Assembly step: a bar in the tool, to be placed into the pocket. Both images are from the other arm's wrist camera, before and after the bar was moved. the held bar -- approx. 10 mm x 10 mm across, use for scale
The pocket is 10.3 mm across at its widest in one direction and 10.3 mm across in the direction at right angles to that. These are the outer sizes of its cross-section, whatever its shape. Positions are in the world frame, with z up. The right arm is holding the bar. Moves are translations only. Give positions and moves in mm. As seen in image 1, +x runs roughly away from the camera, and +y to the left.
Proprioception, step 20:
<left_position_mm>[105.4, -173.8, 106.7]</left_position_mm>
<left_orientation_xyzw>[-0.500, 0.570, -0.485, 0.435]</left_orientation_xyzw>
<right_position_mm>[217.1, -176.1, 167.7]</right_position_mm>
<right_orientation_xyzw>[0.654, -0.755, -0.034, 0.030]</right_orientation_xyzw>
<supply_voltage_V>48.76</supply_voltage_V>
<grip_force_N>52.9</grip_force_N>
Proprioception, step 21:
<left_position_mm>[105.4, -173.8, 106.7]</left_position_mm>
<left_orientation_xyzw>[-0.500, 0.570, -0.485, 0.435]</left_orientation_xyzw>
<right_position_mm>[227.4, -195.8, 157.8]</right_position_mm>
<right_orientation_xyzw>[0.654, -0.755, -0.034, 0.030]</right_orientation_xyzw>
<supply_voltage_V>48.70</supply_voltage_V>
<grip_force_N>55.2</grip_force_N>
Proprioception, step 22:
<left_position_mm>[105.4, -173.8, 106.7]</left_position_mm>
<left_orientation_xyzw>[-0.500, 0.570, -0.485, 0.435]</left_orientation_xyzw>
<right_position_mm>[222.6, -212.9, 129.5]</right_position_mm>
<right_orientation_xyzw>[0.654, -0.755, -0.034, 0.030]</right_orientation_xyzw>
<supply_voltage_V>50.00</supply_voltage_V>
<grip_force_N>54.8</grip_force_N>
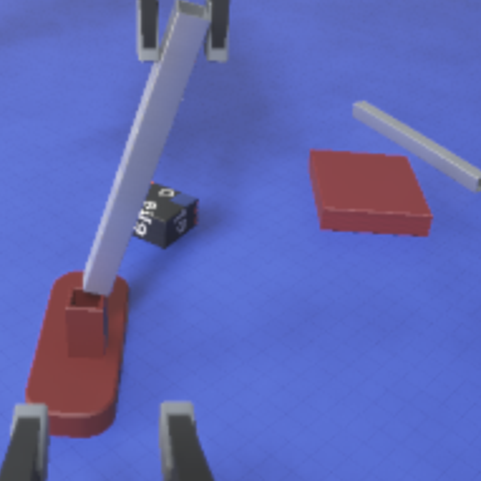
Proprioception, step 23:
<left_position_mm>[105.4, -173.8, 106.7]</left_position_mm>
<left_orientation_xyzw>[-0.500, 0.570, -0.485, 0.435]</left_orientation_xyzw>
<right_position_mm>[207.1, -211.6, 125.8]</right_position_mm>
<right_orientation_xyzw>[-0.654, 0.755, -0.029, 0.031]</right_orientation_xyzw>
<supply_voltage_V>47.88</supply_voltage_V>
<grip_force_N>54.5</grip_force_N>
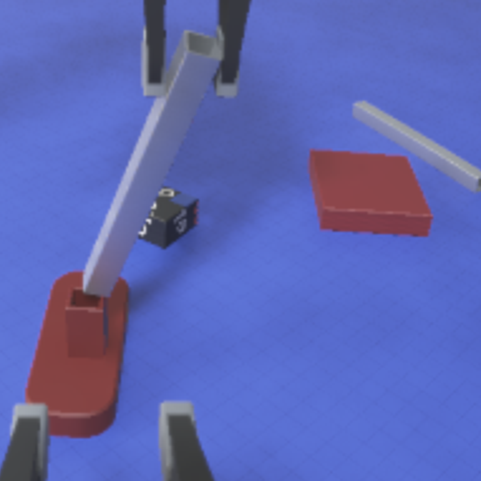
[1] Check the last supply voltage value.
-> 47.88 V
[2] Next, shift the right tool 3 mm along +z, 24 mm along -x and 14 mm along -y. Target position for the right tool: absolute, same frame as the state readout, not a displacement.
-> [183.1, -225.6, 128.8]
